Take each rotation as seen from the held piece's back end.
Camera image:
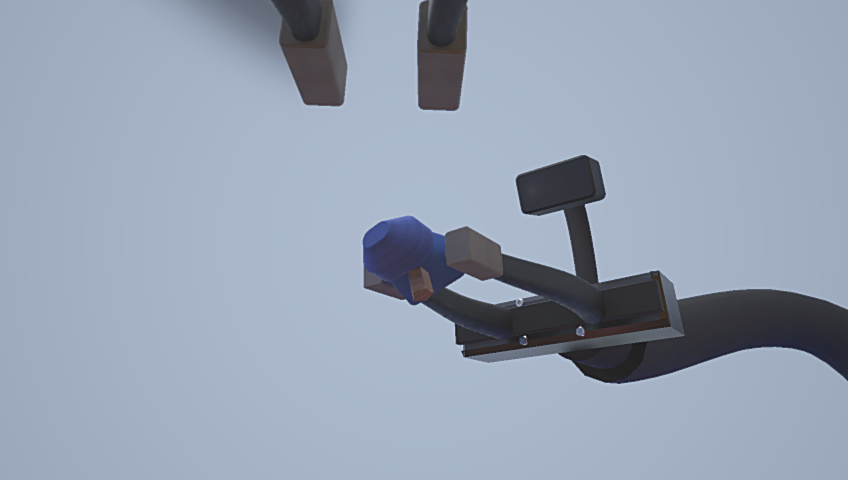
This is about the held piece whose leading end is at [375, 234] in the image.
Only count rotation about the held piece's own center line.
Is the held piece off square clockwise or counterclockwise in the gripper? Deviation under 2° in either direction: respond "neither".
clockwise
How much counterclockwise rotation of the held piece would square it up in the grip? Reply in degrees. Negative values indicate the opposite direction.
19
